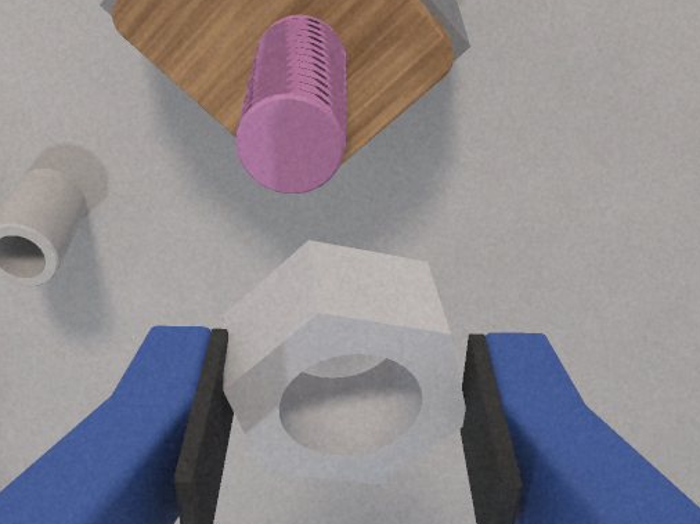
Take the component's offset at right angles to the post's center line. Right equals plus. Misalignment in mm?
10.2 mm
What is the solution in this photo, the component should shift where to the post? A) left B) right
A
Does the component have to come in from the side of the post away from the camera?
Yes
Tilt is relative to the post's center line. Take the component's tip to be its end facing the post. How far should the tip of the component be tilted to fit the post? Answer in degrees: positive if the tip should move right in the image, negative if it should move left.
+7°
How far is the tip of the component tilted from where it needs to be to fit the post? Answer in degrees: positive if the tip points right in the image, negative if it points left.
-7°
